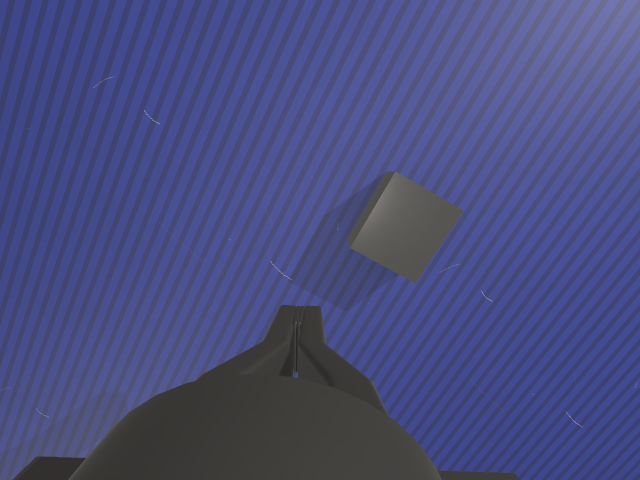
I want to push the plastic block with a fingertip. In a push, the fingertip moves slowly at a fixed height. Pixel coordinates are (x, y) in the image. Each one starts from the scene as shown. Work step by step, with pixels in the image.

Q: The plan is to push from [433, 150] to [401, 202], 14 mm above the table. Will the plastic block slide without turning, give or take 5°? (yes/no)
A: Center of mass: [400, 225]
Looking along the push, its line passes 8 mm right of the center of mass.
Pushing on the right turns it counterclockwise.
Answer: no

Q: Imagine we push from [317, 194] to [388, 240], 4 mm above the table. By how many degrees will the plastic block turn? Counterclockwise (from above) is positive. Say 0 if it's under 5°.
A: Center of mass: [400, 225]
Looking along the push, its line passes 13 mm right of the center of mass.
Pushing on the right turns it counterclockwise.
Answer: 38
